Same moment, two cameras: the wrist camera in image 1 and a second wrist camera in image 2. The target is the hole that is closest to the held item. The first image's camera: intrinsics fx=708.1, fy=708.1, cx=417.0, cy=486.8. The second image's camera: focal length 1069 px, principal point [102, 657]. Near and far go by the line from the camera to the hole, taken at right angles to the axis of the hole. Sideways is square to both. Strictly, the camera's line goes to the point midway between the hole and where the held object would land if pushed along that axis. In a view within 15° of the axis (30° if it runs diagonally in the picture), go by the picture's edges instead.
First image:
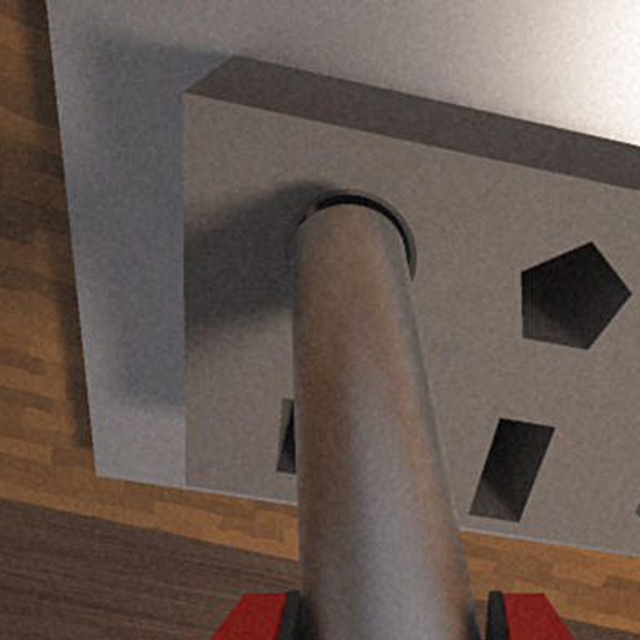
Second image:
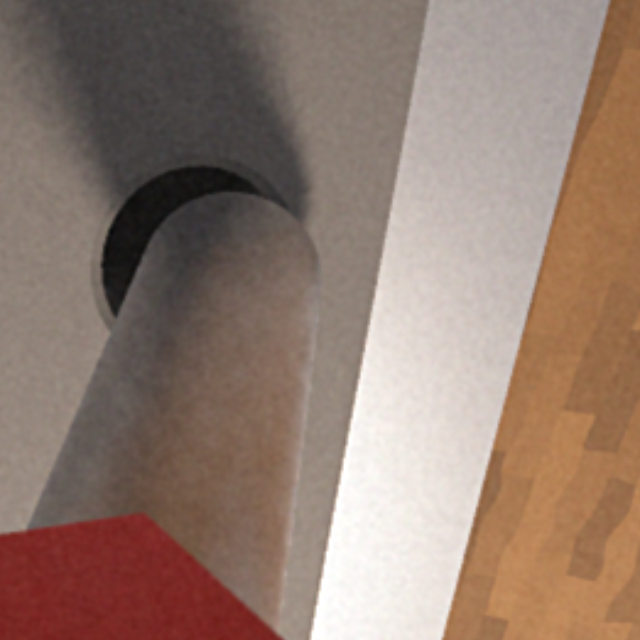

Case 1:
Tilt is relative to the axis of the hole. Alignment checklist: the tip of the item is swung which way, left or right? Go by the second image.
right
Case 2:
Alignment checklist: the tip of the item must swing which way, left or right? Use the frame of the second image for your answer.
left
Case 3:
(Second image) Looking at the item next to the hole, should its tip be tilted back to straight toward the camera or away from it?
Its tip should be tilted back away from the camera.
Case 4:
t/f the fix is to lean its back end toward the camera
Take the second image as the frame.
true
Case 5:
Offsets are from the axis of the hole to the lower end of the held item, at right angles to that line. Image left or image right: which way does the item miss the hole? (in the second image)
Image right
